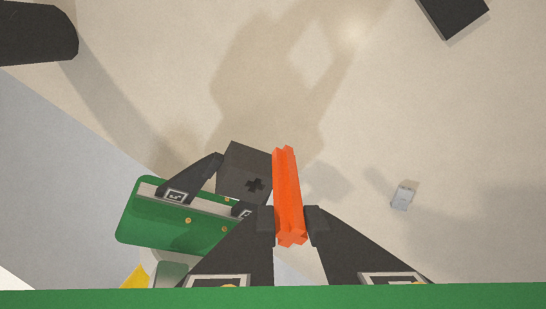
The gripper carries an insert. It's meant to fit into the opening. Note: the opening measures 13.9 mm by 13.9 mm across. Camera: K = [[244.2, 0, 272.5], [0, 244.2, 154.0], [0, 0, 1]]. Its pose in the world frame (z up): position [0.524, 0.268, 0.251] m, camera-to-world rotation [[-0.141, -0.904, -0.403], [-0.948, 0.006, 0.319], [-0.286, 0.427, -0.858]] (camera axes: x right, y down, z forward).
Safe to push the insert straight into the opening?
No. Tilt the insert's back end 6° to the right and 4° further from the camera, pivoting on its tip. Shift the insert 21.3 mm to the left and 27.5 mm further from the camera. Then guide it straight in.
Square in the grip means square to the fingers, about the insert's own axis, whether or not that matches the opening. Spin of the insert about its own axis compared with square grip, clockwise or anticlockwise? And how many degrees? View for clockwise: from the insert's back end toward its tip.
29° clockwise
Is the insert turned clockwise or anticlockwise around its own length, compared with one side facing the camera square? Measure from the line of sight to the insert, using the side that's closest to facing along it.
clockwise
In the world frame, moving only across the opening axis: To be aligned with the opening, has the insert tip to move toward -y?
no
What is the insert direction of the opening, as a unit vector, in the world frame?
[0.29, 0.36, -0.89]
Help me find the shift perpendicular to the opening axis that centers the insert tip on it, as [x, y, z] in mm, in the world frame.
[-26.2, 22.8, 0.7]
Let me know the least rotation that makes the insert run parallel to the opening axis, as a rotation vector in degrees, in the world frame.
[5, -4, 0]
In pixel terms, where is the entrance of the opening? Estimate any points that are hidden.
[255, 185]
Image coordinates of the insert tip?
[283, 154]
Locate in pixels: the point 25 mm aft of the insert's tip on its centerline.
[286, 182]
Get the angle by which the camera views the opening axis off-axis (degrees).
47
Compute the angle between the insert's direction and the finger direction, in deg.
26
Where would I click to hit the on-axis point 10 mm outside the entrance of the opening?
[256, 196]
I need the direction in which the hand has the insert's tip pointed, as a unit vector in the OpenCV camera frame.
[-0.02, -0.60, 0.80]
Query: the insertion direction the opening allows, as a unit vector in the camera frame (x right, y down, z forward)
[-0.13, -0.64, 0.76]
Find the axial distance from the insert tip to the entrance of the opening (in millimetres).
3.2
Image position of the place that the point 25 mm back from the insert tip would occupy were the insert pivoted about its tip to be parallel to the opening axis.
[290, 183]
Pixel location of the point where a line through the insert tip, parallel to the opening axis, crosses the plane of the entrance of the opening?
[282, 150]
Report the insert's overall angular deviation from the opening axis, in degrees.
7
